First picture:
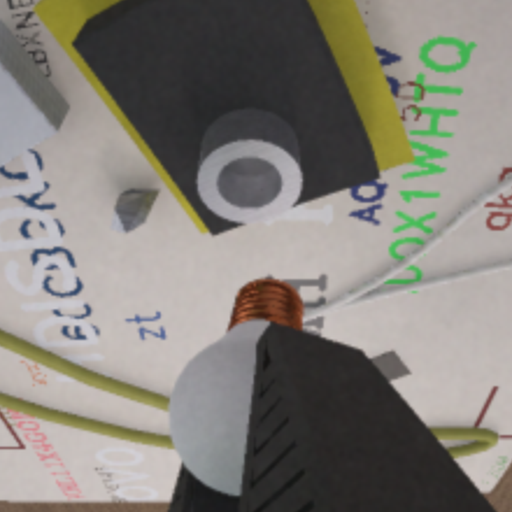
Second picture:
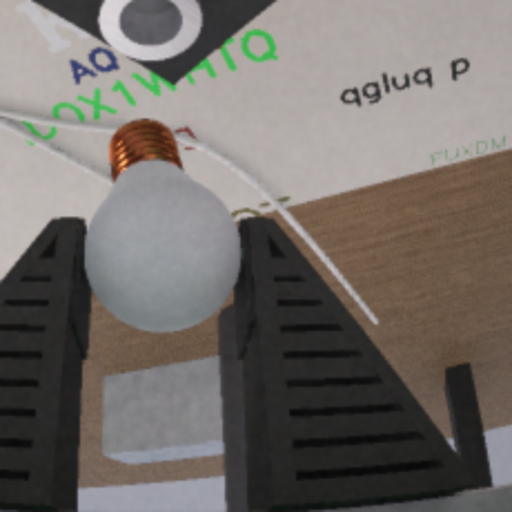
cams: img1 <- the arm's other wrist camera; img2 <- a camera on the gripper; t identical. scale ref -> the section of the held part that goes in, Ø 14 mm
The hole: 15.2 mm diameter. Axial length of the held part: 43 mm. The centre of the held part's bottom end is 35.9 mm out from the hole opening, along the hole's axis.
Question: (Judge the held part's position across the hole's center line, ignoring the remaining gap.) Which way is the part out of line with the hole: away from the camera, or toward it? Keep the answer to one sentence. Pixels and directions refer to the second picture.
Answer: It is out of line away from the camera.
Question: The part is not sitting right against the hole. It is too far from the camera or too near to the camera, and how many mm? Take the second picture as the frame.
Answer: Too far from the camera, by 5.2 mm.
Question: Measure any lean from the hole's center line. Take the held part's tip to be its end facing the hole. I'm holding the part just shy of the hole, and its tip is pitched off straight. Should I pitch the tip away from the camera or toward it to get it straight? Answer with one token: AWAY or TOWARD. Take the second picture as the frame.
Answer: TOWARD
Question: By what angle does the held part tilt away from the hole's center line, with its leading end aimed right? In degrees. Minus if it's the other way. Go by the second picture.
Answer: -7
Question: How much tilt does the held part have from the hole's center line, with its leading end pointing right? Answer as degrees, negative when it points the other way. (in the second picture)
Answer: -7
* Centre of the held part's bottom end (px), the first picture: (269, 305)
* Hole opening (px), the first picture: (249, 183)
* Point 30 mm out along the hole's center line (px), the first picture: (249, 271)
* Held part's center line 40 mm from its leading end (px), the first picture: (240, 464)
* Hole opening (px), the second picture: (150, 21)
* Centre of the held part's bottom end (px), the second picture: (142, 145)
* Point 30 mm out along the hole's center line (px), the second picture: (150, 107)
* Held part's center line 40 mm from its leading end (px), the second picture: (171, 300)
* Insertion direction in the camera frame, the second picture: [-0.01, -0.86, 0.51]
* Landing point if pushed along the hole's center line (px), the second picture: (143, 38)
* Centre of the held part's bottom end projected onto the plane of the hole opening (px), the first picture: (266, 195)
